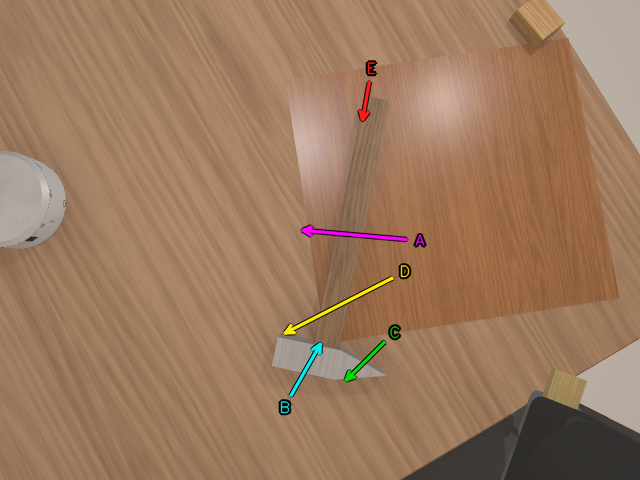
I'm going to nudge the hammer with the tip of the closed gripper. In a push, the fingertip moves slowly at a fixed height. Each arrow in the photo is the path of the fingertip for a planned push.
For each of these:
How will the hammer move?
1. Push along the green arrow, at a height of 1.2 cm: It slides, and turns clockwise by about 35° (seen from above).
